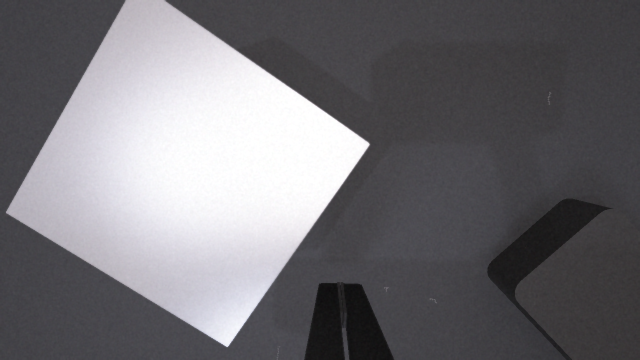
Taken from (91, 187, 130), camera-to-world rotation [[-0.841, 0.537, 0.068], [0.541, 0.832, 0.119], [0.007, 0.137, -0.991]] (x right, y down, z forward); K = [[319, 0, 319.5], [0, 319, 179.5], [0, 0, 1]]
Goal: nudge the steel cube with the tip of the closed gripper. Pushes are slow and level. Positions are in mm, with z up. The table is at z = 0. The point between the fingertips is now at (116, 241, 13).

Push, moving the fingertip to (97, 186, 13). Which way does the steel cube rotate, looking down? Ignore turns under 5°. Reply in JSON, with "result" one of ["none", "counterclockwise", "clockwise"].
{"result": "counterclockwise"}

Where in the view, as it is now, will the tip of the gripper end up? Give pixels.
(304, 141)

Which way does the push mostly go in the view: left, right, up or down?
up
